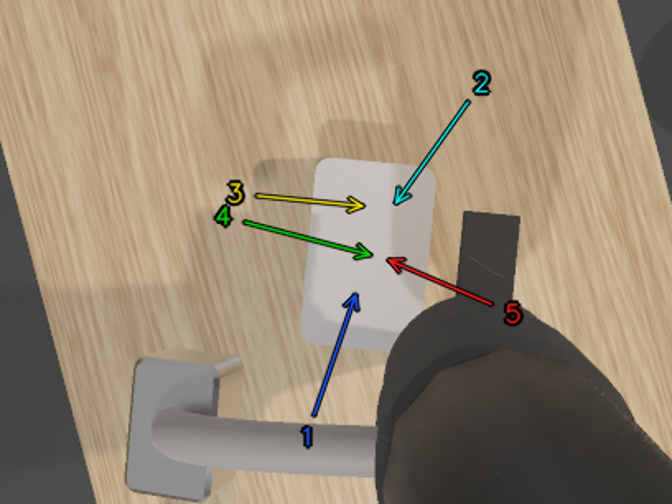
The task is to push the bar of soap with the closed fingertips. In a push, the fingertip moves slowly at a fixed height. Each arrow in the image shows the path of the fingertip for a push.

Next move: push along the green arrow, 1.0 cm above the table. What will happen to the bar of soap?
It slides along with almost no turn.
